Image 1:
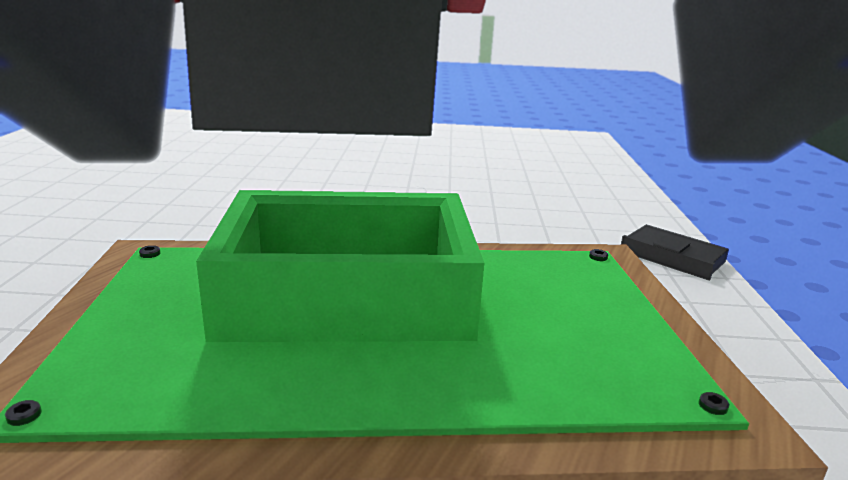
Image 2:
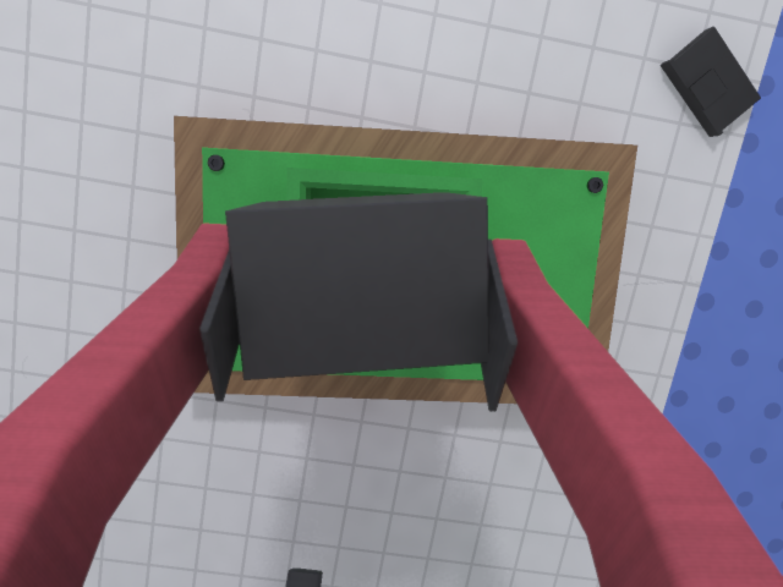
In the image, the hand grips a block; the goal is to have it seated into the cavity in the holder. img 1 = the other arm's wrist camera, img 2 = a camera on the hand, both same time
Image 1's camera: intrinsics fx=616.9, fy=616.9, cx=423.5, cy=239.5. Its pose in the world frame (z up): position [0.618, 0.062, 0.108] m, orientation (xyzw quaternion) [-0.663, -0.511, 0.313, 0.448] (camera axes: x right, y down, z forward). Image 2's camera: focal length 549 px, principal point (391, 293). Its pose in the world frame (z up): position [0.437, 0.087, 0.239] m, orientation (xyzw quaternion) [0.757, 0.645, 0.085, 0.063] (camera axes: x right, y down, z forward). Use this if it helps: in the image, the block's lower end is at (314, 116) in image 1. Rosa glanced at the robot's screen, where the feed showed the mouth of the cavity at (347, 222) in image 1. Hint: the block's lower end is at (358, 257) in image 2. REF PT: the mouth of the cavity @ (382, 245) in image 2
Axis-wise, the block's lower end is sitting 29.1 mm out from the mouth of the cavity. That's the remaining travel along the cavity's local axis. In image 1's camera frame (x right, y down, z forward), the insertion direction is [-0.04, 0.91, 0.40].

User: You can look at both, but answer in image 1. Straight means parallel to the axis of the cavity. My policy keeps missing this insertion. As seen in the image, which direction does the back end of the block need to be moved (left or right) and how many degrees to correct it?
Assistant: Left, 2 degrees
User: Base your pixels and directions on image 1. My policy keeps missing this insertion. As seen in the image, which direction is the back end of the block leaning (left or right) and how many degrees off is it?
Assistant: Right, 2 degrees
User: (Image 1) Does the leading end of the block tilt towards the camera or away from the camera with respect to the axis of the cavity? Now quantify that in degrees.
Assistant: 0 deg
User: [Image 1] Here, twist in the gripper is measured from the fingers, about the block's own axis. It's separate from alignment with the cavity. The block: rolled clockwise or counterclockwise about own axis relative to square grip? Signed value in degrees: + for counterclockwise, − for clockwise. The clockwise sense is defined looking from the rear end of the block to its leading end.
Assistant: 6
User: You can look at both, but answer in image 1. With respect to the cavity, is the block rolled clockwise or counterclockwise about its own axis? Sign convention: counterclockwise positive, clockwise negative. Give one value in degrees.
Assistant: 6
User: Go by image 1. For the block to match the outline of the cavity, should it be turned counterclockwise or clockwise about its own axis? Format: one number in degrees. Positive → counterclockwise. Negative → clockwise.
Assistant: -6
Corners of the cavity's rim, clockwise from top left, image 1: (256, 197), (440, 199), (455, 251), (230, 249)
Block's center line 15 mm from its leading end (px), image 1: (315, 55)
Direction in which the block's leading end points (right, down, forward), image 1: [-0.07, 0.92, 0.39]
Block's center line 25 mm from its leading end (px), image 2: (360, 270)
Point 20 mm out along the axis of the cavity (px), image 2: (384, 253)
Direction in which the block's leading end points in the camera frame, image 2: [-0.08, -0.20, 0.98]
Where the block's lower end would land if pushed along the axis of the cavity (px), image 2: (359, 245)
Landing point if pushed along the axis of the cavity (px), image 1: (317, 222)
